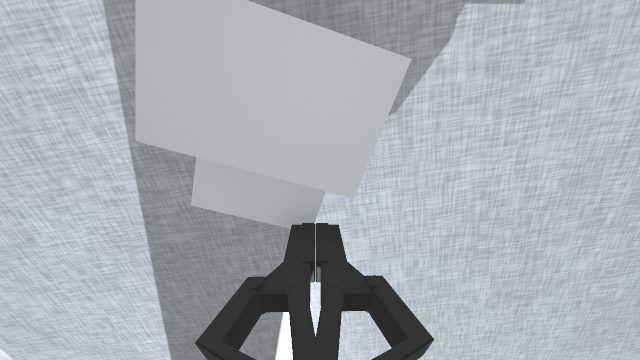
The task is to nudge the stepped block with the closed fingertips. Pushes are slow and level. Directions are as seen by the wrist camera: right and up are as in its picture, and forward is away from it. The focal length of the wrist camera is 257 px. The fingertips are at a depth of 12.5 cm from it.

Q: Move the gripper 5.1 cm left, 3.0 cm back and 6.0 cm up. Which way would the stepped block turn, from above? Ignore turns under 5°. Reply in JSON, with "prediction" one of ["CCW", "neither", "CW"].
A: {"prediction": "CW"}
